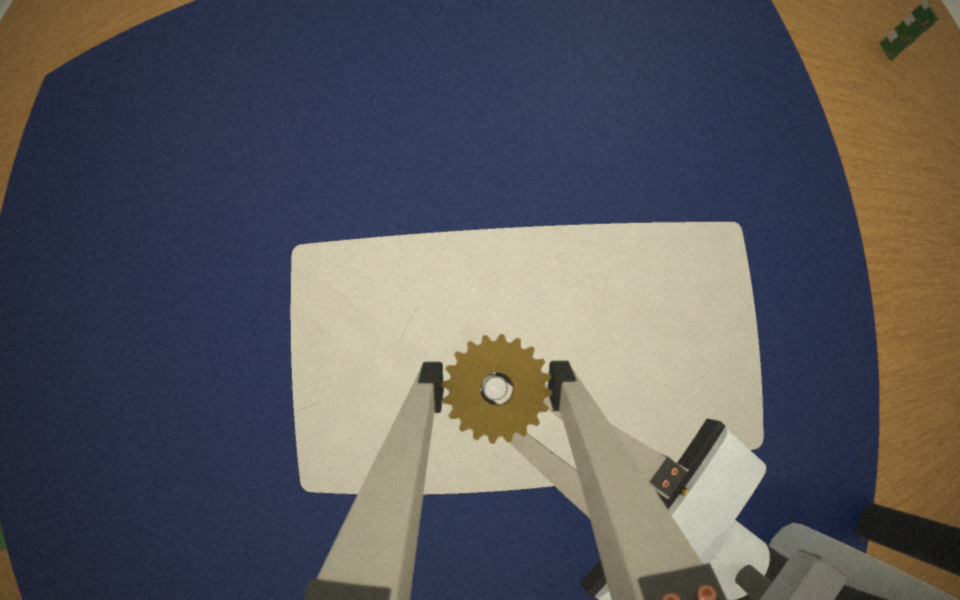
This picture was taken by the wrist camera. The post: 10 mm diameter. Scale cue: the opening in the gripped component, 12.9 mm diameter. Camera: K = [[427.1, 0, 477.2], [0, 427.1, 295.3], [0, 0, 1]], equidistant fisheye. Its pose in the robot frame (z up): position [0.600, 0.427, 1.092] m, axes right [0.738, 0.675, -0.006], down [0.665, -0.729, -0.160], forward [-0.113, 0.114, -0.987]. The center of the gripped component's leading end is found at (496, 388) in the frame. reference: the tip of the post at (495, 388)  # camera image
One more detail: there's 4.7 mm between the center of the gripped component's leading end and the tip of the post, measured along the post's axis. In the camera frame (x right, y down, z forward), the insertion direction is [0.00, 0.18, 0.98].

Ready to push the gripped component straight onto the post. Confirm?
Yes. It's lined up and straight, so slide it straight on.
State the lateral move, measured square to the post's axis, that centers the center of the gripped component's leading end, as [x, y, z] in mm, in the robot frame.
[0.1, -0.1, 0.0]
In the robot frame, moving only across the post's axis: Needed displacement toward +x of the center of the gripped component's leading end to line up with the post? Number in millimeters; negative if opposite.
0.1
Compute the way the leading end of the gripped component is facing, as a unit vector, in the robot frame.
[0.00, -0.02, -1.00]
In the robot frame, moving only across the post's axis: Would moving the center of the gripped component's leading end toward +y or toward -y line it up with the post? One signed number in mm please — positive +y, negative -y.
-0.1
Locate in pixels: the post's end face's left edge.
(485, 388)
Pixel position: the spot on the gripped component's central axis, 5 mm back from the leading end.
(496, 388)
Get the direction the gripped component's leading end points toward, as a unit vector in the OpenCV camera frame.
[-0.01, 0.18, 0.98]
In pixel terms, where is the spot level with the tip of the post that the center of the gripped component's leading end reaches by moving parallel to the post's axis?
(495, 387)
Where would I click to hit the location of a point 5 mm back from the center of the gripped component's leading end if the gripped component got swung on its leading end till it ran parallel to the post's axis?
(496, 388)
